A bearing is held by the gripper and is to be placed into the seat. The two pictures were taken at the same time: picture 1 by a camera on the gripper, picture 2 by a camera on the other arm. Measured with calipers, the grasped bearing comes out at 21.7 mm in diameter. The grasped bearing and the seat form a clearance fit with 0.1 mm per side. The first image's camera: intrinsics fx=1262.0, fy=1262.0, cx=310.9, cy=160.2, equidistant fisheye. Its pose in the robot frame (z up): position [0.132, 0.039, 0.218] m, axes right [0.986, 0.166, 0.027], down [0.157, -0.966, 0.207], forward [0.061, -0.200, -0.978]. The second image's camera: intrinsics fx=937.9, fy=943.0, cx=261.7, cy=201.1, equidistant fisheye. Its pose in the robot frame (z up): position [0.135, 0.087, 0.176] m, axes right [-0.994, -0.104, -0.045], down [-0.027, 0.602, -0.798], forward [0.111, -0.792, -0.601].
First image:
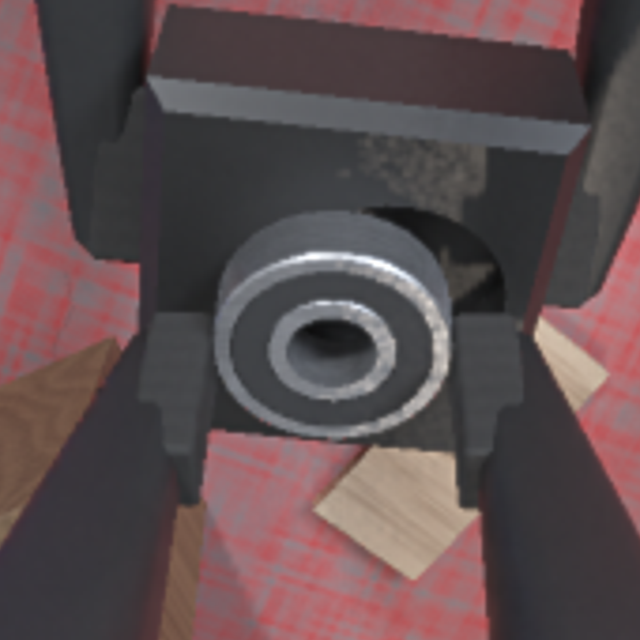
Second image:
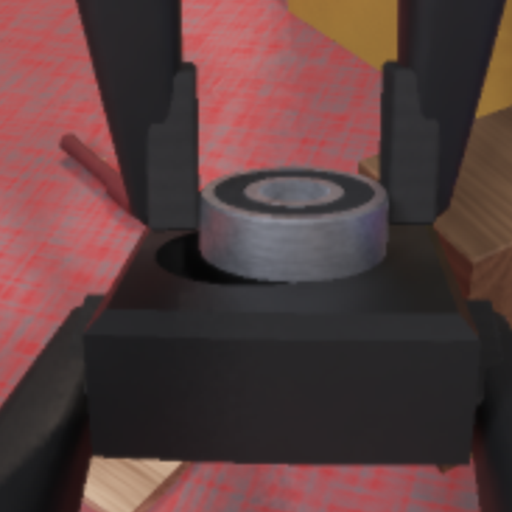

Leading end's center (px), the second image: [293, 246]
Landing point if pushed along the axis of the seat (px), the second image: [293, 251]
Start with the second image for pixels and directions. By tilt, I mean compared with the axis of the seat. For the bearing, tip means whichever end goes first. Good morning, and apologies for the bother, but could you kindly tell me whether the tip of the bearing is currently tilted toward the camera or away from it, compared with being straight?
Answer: Away
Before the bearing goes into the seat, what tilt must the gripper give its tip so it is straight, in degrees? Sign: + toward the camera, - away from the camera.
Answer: +2.2°
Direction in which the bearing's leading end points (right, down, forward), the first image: [0.04, -0.52, 0.85]
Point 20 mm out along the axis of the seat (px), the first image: [391, 456]
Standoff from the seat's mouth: 0.6 mm
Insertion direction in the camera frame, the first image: [0.04, -0.55, 0.83]
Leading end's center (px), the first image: [333, 306]
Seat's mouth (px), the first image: [389, 300]
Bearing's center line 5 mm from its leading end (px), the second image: [294, 205]
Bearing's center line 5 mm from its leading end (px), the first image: [332, 340]
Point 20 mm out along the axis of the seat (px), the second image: [248, 81]
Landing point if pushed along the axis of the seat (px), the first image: [333, 302]
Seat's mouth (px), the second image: [249, 253]
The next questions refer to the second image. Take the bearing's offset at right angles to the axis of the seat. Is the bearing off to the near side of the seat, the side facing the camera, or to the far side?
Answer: far
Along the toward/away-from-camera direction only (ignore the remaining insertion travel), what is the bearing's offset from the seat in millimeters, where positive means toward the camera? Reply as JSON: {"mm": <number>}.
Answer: {"mm": -0.7}
